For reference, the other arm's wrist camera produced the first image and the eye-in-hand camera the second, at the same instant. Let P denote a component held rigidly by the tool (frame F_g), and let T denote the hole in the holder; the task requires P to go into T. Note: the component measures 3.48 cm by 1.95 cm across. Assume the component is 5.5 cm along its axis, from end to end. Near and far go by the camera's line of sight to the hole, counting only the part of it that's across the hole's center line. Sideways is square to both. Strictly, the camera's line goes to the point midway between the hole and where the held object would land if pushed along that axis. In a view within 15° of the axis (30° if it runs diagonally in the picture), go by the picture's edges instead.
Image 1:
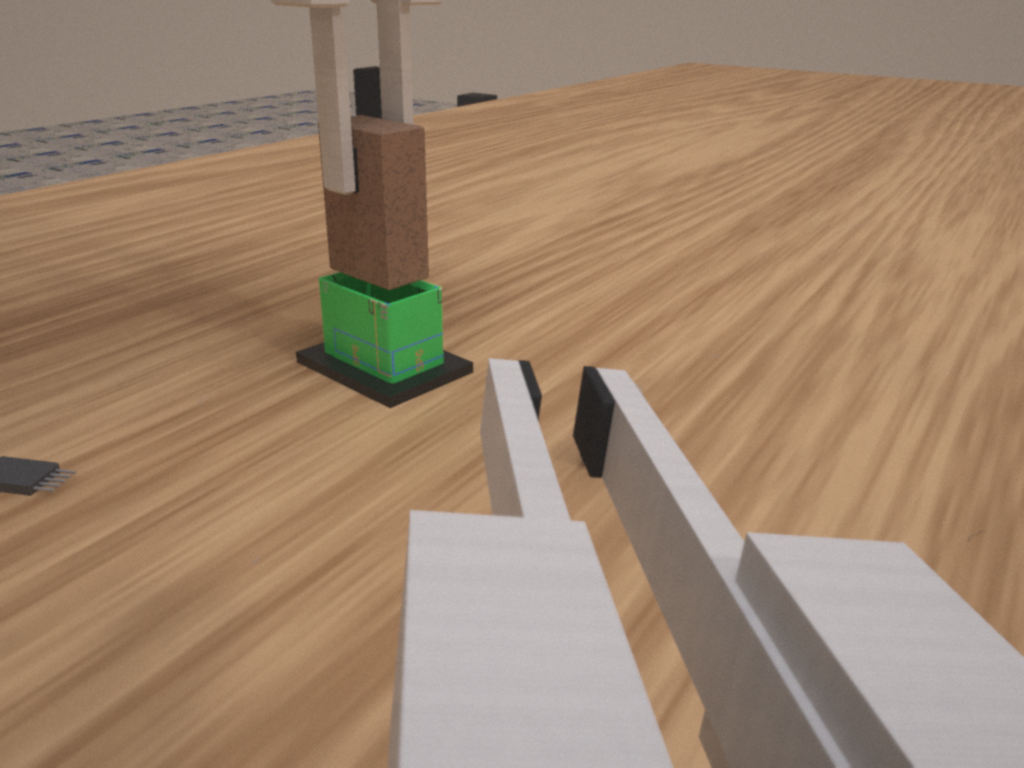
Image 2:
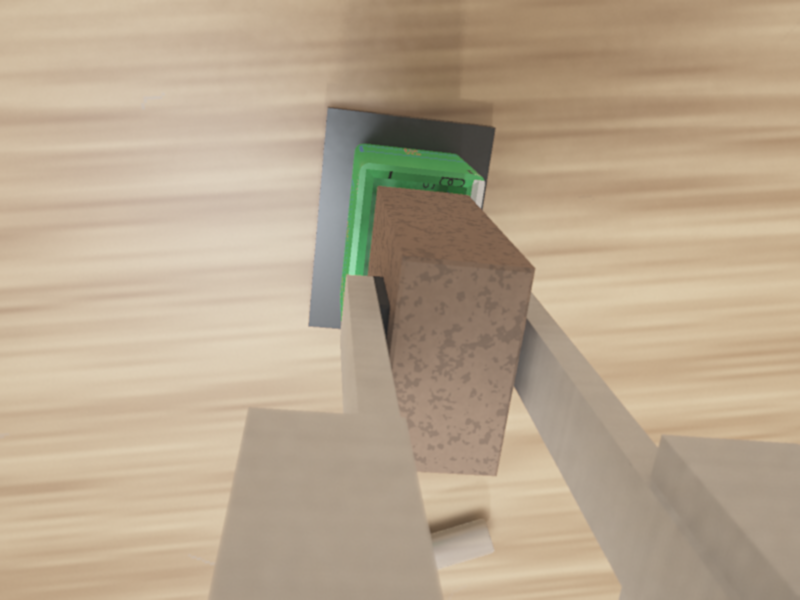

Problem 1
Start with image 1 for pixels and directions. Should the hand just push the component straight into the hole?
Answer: Yes. It's lined up and straight, so push it straight in.
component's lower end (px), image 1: (378, 273)
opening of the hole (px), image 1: (379, 282)
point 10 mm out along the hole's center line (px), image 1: (378, 257)
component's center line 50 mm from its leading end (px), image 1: (371, 138)
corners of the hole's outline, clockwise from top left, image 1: (328, 278), (370, 266), (431, 287), (389, 301)
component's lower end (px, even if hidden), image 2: (413, 268)
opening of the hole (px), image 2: (411, 263)
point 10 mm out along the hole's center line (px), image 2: (416, 277)
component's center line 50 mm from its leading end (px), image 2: (447, 360)
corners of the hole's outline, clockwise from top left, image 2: (374, 179), (468, 189), (445, 341), (357, 334)
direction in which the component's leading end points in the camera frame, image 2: [-0.09, -0.33, 0.94]
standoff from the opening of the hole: 3.6 mm
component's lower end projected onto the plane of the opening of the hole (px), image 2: (411, 263)
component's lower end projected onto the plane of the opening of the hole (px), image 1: (379, 282)
